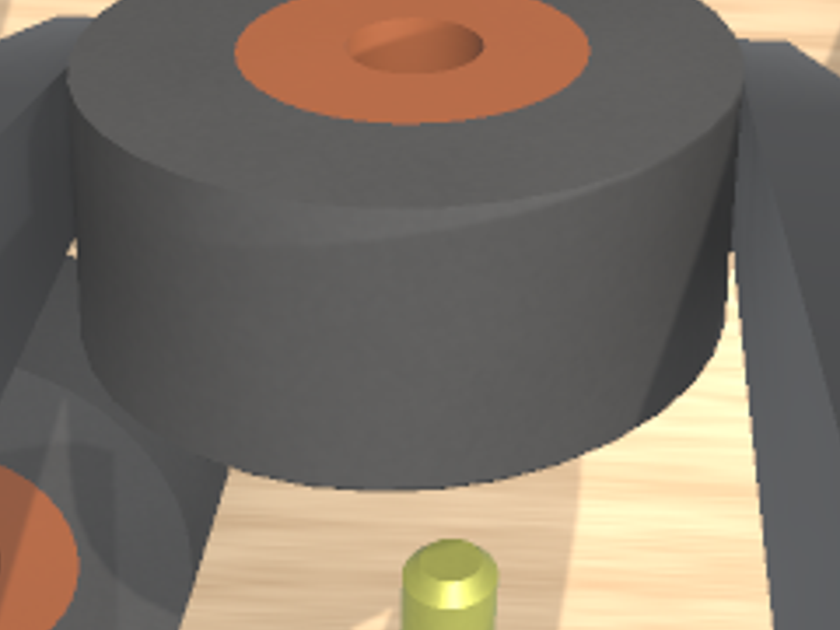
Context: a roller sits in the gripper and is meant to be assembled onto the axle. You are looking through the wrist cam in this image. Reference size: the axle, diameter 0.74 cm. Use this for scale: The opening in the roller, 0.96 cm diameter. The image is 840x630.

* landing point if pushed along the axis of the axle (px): (401, 556)

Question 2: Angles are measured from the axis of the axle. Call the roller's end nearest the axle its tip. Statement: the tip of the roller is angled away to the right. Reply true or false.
true
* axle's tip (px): (451, 559)
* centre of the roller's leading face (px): (412, 294)
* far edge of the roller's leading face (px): (422, 148)
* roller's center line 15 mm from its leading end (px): (414, 106)
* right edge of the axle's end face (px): (482, 559)
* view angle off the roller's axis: 58°

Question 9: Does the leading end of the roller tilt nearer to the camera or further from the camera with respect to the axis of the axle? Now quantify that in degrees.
nearer, 1°
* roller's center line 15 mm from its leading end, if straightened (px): (419, 108)
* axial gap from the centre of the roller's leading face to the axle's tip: 23.4 mm
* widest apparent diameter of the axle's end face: 62 px
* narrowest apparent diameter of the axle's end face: 44 px

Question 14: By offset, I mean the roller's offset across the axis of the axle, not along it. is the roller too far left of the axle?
yes
